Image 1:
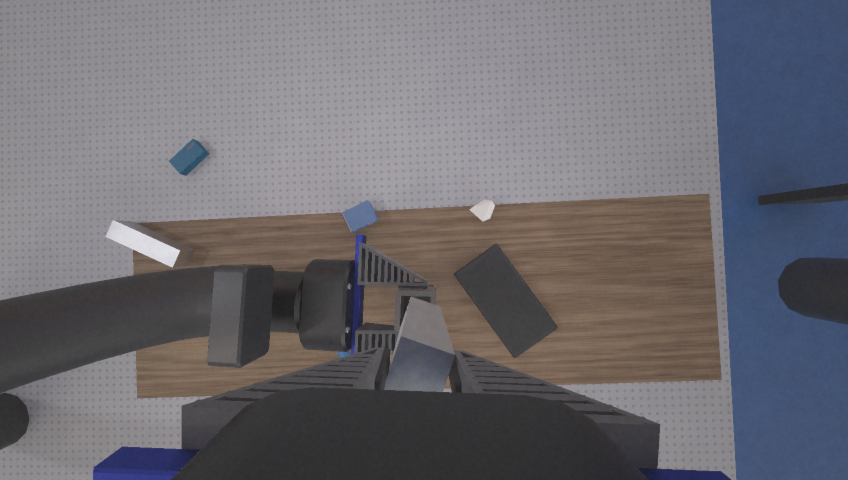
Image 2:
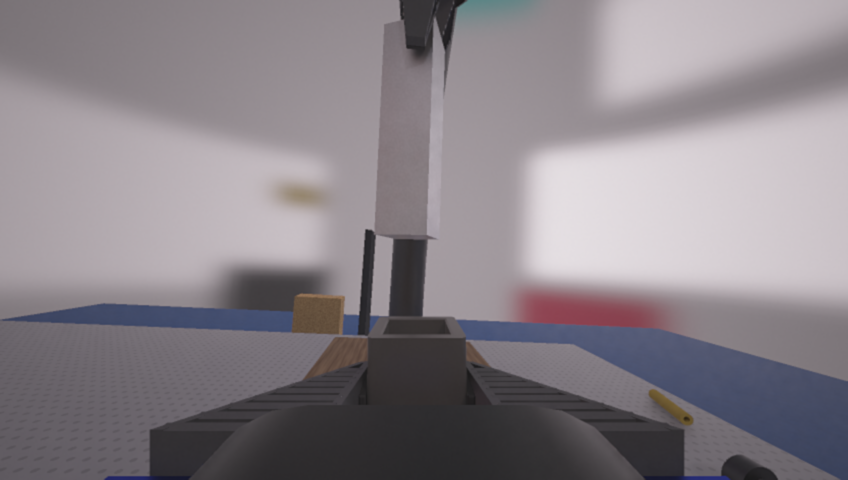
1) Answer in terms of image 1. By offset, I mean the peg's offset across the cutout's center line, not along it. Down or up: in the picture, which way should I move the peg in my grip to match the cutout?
down

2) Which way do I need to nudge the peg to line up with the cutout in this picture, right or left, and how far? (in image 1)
Left, 4.7 mm

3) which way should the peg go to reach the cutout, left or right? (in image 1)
left

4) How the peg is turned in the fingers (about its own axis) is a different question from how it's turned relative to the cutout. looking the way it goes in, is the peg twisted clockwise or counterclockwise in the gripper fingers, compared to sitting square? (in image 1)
clockwise

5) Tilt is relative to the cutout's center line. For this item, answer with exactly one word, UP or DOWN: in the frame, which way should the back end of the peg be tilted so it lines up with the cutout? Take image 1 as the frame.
UP

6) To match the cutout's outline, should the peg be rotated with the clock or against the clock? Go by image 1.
against

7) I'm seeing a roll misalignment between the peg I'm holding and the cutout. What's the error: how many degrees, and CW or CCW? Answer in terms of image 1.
17.1° CW

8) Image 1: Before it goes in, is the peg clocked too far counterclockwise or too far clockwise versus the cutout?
clockwise
